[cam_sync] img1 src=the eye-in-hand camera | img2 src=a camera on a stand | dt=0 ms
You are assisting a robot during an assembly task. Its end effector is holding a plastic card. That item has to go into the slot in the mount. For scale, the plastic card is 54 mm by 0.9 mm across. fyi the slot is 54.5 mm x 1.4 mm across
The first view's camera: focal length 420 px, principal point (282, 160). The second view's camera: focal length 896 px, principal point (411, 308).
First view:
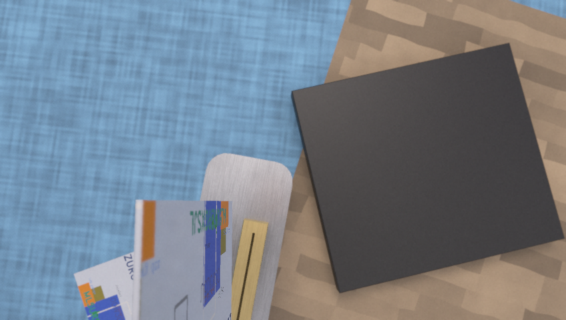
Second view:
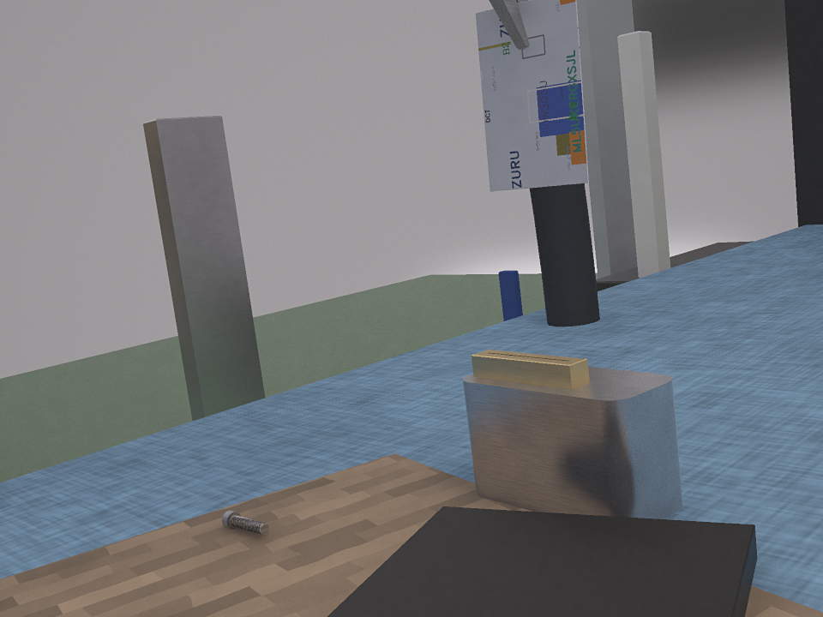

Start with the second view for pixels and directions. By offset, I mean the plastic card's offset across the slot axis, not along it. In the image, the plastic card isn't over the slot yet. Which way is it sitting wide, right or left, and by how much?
Right, 14.0 mm

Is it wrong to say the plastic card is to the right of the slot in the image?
No

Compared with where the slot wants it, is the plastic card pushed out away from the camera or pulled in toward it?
Pulled in

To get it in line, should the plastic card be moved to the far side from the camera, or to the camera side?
To the far side from the camera, 10.3 mm.

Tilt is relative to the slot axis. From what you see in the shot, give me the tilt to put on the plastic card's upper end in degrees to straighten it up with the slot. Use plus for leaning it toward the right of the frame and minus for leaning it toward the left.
-2°

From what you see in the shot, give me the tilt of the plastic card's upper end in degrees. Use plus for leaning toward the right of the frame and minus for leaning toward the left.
2°
